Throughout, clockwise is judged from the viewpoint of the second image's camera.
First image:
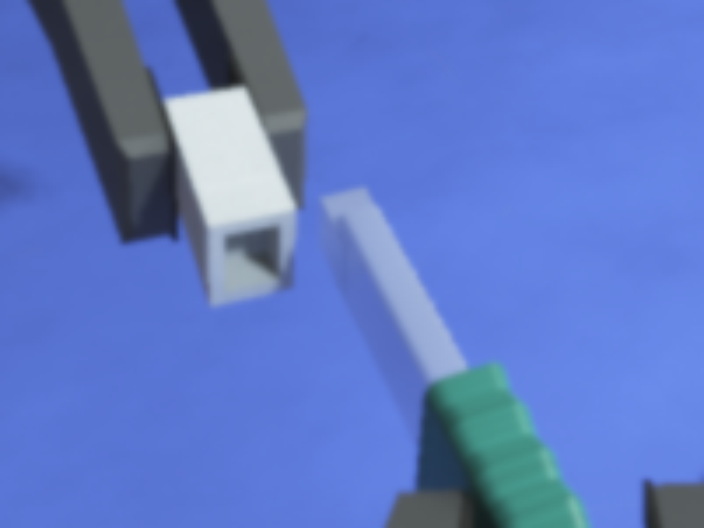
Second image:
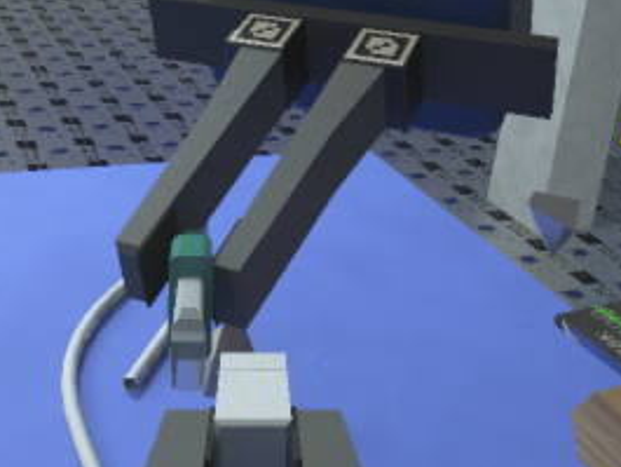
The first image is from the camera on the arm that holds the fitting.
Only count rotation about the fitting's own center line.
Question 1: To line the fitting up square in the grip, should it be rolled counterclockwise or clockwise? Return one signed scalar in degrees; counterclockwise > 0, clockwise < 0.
-8
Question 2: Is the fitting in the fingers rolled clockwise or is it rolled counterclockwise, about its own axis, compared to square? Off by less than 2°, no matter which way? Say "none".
counterclockwise
